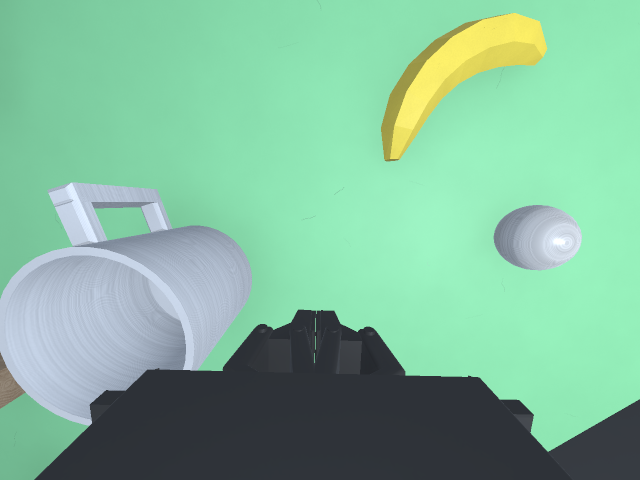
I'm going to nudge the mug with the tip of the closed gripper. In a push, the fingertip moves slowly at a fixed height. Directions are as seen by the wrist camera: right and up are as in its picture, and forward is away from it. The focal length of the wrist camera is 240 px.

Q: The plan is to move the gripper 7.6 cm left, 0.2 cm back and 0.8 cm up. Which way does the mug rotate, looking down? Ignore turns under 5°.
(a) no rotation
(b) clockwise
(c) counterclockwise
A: a
